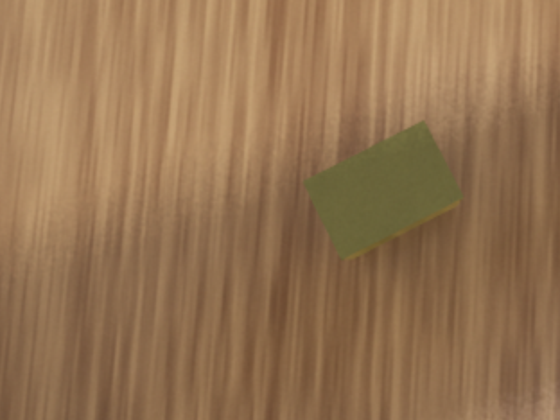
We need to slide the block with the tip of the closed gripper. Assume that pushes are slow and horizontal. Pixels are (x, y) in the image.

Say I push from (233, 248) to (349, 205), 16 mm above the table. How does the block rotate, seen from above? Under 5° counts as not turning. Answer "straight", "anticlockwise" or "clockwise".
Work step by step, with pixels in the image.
In the image, it goes mostly right.
The center of mass is at (385, 194).
The push's line passes through the center of mass.
Pushing right, through the center of mass, slides it with almost no turn.
Answer: straight
